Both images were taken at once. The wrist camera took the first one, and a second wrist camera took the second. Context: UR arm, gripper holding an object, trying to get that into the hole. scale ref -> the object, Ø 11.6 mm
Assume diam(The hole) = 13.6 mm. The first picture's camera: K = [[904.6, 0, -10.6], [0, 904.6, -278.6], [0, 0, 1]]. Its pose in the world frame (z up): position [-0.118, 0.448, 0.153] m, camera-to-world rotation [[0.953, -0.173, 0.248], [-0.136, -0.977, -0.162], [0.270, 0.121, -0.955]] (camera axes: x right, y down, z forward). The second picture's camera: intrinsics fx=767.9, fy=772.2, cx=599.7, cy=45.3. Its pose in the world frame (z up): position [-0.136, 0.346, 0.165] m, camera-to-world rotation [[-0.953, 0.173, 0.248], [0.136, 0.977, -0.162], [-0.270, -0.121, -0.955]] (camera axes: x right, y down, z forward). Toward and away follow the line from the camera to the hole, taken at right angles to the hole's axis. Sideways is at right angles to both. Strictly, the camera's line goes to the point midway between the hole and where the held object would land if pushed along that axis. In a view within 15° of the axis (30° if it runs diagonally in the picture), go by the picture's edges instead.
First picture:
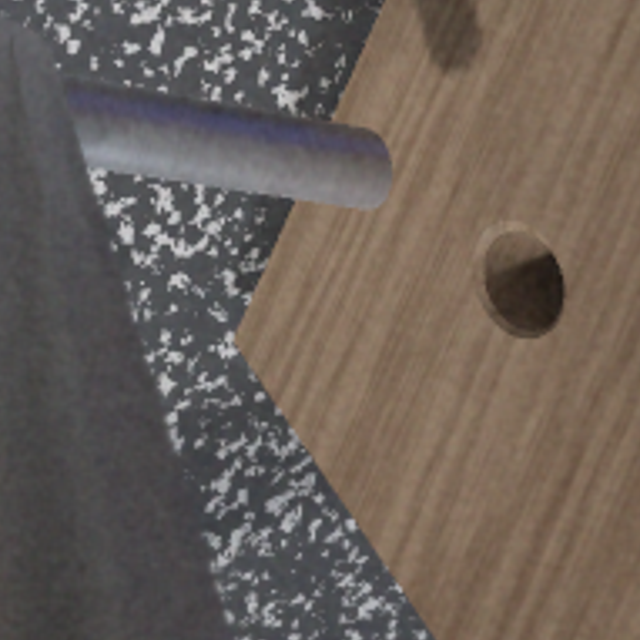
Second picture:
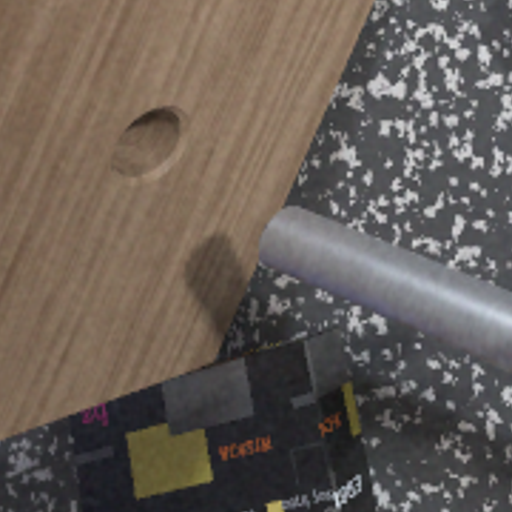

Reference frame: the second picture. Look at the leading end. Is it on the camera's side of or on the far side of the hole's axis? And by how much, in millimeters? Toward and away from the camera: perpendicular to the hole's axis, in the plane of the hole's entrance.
10.6 mm to the far side
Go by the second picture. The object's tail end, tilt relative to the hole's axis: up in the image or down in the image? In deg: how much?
7.5° up
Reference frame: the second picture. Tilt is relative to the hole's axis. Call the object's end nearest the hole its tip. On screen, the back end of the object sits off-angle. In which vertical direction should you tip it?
Down
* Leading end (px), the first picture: (370, 168)
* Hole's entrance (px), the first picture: (516, 277)
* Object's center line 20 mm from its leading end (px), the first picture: (262, 150)
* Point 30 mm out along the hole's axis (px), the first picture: (372, 234)
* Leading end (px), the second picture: (276, 233)
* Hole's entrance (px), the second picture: (152, 145)
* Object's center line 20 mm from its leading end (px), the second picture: (368, 272)
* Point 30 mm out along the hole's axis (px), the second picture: (275, 221)
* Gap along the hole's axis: 25.3 mm
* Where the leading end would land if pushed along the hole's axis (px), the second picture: (179, 173)
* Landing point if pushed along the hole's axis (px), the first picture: (485, 206)
